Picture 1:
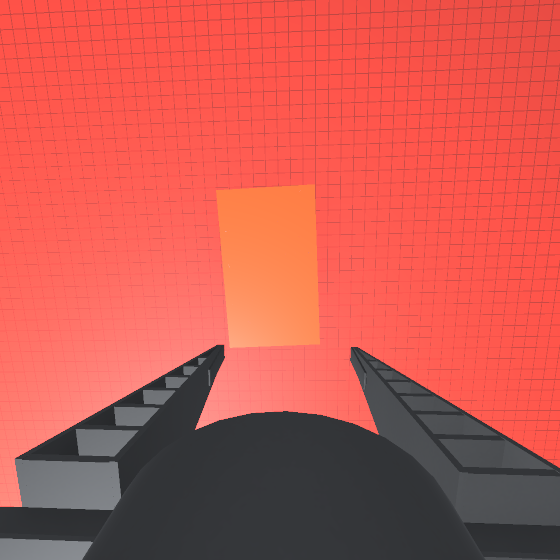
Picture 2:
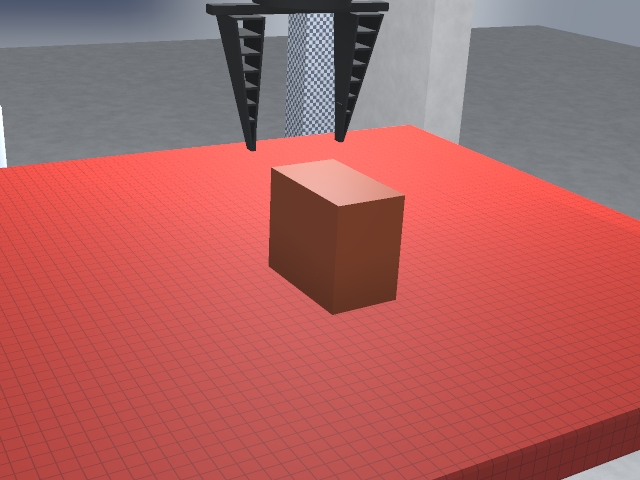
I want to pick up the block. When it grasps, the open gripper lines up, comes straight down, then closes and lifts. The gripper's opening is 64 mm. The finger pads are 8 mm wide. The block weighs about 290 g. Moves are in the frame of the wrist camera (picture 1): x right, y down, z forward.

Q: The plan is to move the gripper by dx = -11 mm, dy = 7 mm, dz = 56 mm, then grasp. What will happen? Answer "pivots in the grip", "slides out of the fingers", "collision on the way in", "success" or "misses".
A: misses

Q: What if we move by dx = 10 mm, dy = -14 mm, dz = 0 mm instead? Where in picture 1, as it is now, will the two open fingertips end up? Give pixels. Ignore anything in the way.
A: [244, 324] and [369, 326]

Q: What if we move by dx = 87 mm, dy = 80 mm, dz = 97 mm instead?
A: [348, 417] and [425, 419]
